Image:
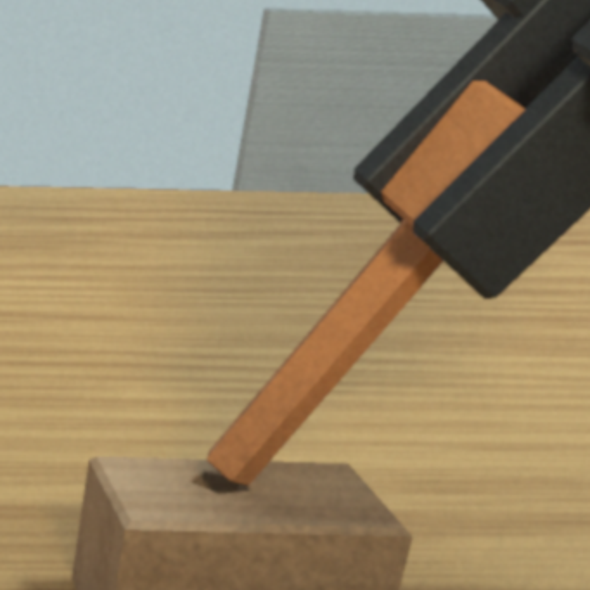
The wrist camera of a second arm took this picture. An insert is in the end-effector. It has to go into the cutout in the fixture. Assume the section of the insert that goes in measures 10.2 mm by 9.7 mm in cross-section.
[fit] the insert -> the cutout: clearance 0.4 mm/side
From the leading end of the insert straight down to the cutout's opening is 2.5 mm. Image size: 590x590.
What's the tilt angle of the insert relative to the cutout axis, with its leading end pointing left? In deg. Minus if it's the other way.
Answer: 29

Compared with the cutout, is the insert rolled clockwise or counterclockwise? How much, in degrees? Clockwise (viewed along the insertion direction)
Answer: 14 degrees counterclockwise

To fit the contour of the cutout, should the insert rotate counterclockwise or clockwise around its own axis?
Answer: clockwise

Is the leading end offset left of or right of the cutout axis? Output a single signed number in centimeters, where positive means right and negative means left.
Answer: 0.03

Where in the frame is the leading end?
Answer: [225, 469]

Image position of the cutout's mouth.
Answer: [220, 482]

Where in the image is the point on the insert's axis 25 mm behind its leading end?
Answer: [315, 364]

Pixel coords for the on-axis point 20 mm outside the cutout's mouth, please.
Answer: [239, 381]

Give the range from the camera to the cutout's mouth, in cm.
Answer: 32.1 cm

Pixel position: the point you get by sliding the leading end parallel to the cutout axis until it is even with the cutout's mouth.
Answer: [222, 482]
